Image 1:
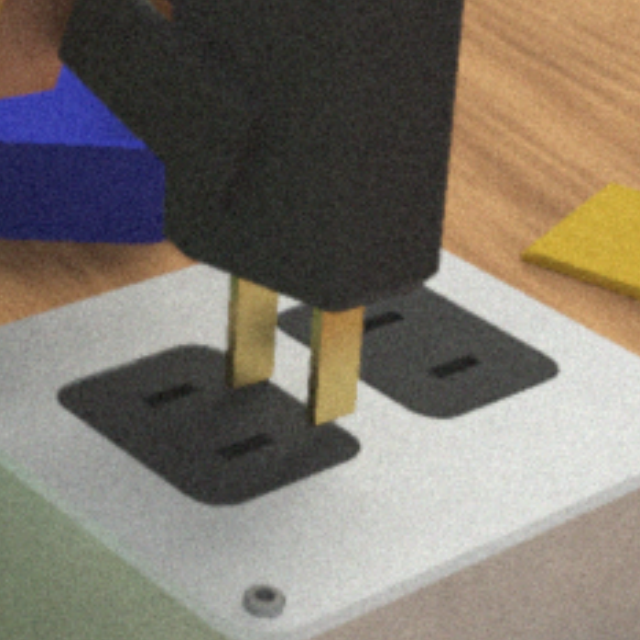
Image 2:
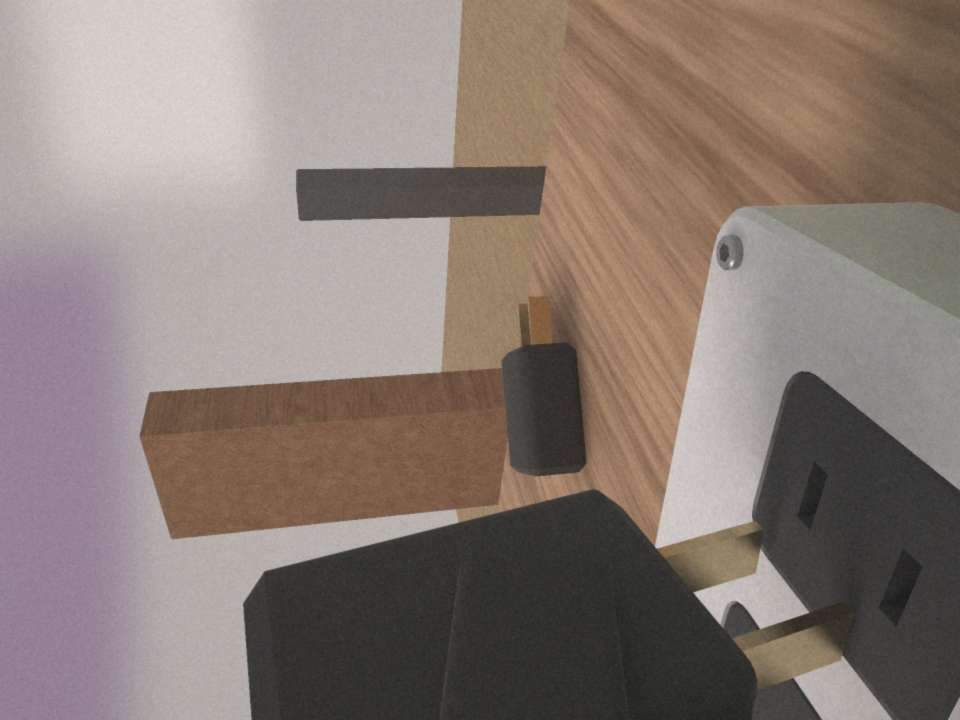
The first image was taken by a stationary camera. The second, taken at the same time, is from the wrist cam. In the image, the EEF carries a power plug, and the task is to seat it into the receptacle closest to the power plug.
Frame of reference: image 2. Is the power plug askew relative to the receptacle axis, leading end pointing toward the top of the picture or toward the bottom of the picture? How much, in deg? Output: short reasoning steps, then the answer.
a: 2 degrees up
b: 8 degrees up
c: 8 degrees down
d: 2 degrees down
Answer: Leading end at (798, 585)
30 mm back along its center line: (530, 670)
If it were straight, that would be at (518, 624)
The difference has a component of 46.5 px toward the bottom of the picture
At about 11.47 px/mm, that's 46.5 / 11.47 = 4.1 mm
Its tail end leans asin(4.1 / 30) = 8° that way, so its leading end points toward the top of the picture
Answer: b

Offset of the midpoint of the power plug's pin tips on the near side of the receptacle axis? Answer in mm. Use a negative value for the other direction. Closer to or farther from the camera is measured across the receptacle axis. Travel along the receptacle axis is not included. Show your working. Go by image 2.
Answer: Image 2: leading end at (798, 585), receptacle at (852, 538)
Image 1: leading end at (288, 401), receptacle at (207, 420)
Let g be the gap along the axis, d the offset away from image 2's camera, and s the offset downward in image 2
s ≈ 3.7 mm
In image 2 it looks 6.1 mm out along the axis: 0.8 g + 0.59 d - 0.02 s = 6.1
In image 1 it looks 8.7 mm across the axis (right is positive): 1.0 d - 0.03 s = 8.7
Solving: g = 1.2 mm, d = 8.8 mm
Answer: -8.8

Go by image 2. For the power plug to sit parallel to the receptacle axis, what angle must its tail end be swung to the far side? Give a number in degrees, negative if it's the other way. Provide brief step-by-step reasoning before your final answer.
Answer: If it were straight, the power plug would be seen about 58° from end-on
It's seen about 56° from end-on
Its tail end leans 58 - 56 = 2° to the near side, so its leading end points to the far side
Answer: +2
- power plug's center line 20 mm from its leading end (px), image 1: (300, 228)
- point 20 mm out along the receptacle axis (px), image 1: (224, 256)
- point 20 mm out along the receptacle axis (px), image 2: (655, 563)
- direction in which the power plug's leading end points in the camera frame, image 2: [0.94, -0.18, 0.28]
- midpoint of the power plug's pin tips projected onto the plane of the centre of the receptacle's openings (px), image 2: (808, 583)
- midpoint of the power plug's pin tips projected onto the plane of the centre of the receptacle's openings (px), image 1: (287, 410)

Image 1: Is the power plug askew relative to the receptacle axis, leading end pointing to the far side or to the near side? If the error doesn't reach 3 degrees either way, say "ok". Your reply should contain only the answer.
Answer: near side

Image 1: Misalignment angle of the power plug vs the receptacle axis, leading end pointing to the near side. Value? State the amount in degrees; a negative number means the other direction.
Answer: +8

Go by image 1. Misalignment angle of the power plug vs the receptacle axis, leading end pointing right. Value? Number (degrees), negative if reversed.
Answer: +3

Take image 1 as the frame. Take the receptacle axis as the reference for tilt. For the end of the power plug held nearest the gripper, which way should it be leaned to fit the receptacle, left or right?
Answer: right
